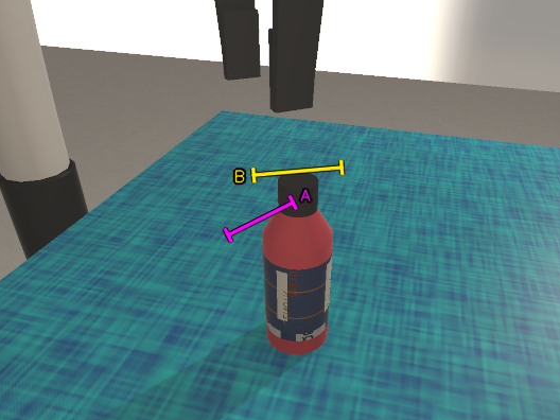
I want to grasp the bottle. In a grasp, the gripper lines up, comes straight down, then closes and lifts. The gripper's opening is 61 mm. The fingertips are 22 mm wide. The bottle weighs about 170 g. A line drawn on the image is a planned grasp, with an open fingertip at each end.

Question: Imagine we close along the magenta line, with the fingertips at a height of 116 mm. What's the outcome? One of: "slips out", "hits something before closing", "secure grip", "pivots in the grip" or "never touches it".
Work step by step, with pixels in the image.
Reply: Open fingertips: [228, 235] and [292, 202]
Way in: a finger hits the bottle at [305, 173].
Answer: hits something before closing
